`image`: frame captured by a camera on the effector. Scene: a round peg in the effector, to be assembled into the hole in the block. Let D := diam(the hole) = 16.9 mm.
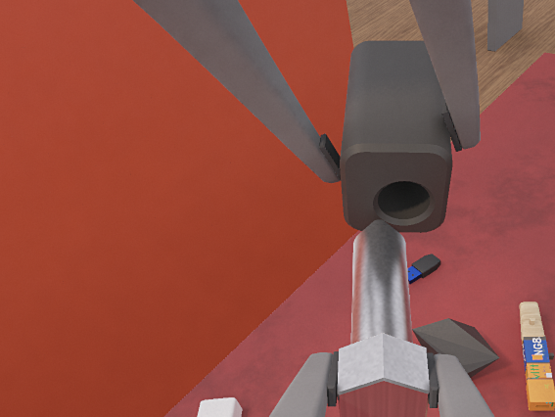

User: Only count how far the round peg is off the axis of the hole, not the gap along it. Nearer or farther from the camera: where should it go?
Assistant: nearer

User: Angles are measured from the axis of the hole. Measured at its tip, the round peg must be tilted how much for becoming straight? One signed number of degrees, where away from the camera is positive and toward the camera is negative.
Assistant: -5°

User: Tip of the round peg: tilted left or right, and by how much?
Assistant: Left by 2°

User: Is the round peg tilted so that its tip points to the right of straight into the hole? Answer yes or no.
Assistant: no

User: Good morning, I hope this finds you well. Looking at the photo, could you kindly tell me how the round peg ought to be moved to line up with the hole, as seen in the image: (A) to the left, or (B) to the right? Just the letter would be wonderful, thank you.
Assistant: B

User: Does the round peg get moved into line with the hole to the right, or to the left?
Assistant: right
